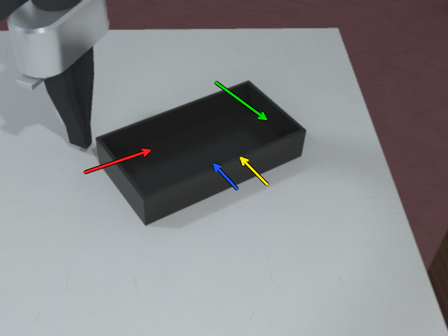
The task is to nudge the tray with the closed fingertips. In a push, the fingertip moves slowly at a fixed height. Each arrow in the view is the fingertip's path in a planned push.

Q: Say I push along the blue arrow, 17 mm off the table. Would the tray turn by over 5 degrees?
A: No.
